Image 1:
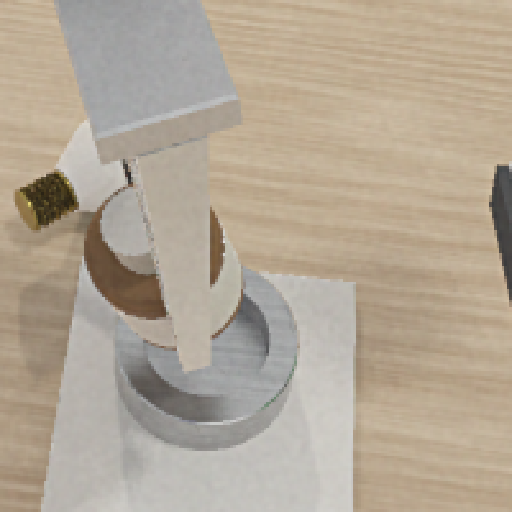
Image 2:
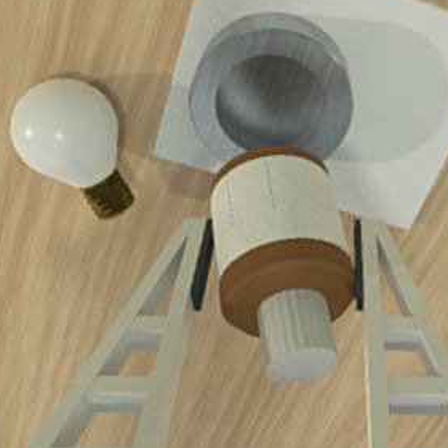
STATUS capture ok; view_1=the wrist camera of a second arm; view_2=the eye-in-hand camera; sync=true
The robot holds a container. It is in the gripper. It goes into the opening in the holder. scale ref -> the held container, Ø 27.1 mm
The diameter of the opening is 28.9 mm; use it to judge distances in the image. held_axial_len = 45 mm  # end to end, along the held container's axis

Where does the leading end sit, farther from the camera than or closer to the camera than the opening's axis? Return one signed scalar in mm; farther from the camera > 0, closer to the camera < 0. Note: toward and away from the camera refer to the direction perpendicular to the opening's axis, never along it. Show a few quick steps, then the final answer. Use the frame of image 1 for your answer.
Image 1: leading end at (182, 289), opening at (206, 336)
Image 2: leading end at (269, 182), opening at (271, 107)
Let g be the gap along the axis, d the offset away from image 1's camera, and s the offset to the right in image 1
s ≈ -6.4 mm
In image 1 it looks 9.2 mm out along the axis: 0.47 g + 0.88 d + 0.02 s = 9.2
In image 2 it looks 16.8 mm out along the axis: 0.43 g - 0.2 d - 0.88 s = 16.8
Solving: g = 24.8 mm, d = -2.6 mm
=> -2.6
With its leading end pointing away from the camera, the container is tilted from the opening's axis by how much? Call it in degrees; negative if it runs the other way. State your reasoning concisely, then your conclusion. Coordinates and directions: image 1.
Leading end at (182, 289)
30 mm back along its center line: (153, 246)
If it were straight, that would be at (189, 212)
The difference has a component of 33.1 px closer to the camera
At about 4.37 px/mm, that's 33.1 / 4.37 = 7.6 mm
Its back end leans asin(7.6 / 30) = 15° that way, so its leading end points farther from the camera
=> +15
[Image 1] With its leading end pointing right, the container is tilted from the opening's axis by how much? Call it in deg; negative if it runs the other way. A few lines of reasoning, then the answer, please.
Leading end at (182, 289)
30 mm back along its center line: (153, 246)
If it were straight, that would be at (189, 212)
The difference has a component of 32.0 px left
At about 5.12 px/mm, that's 32.0 / 5.12 = 6.2 mm
Its back end leans asin(6.2 / 30) = 12° that way, so its leading end points right
=> +12
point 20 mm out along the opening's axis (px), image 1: (212, 292)
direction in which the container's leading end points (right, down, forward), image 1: [0.18, 0.45, 0.88]
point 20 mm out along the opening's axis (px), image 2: (267, 144)
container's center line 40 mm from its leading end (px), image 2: (297, 340)
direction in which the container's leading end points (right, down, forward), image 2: [-0.19, -0.71, 0.68]
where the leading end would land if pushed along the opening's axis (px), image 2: (274, 131)
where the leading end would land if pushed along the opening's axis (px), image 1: (178, 345)
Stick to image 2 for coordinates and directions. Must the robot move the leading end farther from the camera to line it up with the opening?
no
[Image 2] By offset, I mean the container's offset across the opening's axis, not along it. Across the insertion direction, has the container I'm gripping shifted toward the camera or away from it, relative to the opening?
It has shifted away from the camera.
